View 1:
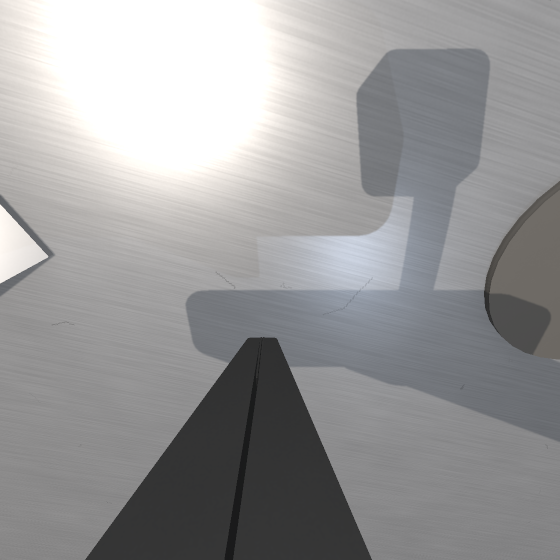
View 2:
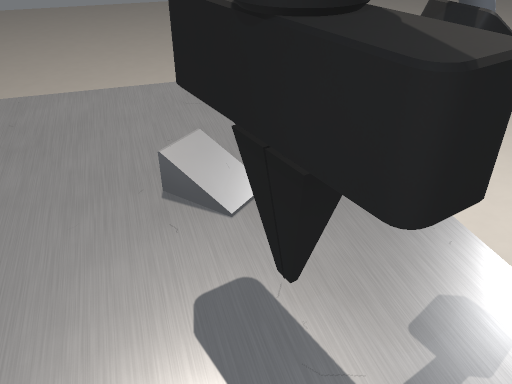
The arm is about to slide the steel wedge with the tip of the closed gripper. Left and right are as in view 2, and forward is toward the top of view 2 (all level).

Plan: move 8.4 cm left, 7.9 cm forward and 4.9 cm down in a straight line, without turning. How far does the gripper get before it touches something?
About 7.9 cm
